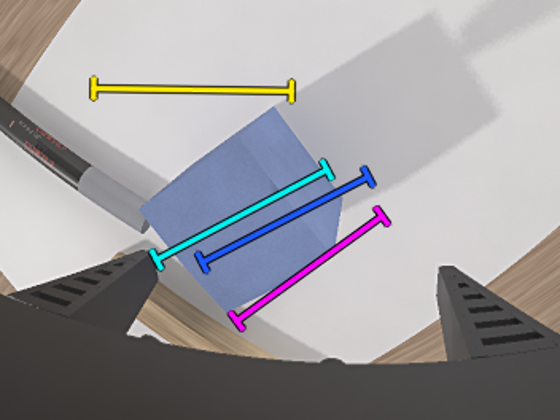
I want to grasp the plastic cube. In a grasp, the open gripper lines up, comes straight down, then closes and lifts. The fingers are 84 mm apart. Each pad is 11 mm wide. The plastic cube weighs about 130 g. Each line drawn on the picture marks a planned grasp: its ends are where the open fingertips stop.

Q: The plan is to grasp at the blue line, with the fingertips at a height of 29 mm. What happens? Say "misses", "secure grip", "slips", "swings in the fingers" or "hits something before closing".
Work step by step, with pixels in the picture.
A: Open fingertips: (202, 262) and (368, 176)
Way in: clear.
The fingers overlap it by 24 mm from their tips.
Width at the pads: 52 mm
Once gripped, the pads press on it about 5° from head-on.
Weight: about 130 g
Center of mass: (249, 205), 12 mm horizontally from the middle of where it's gripped
The pads can hold that.
Answer: secure grip
